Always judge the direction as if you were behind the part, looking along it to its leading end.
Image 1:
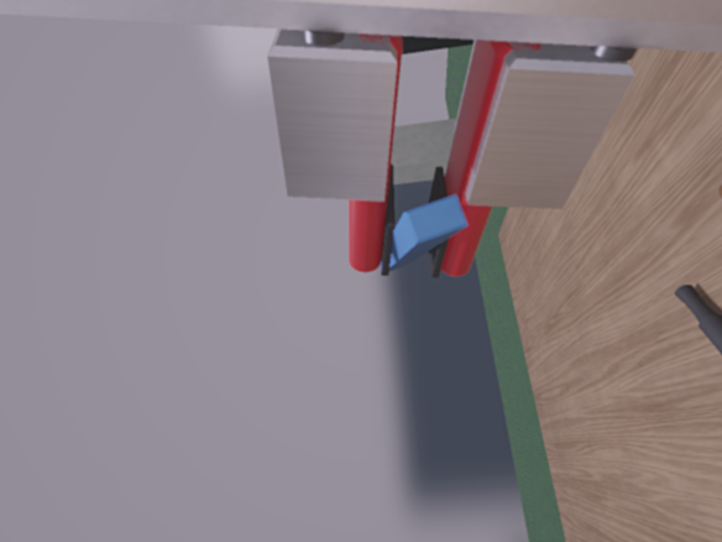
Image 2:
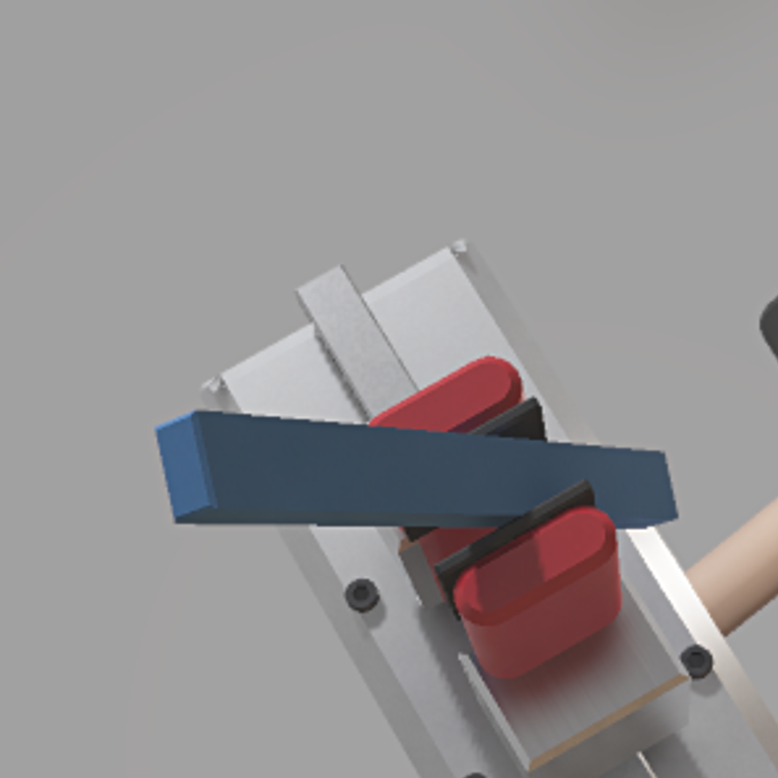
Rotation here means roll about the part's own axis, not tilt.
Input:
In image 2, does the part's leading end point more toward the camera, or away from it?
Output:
toward
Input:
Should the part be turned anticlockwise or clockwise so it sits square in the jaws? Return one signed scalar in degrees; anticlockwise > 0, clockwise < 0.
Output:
-22
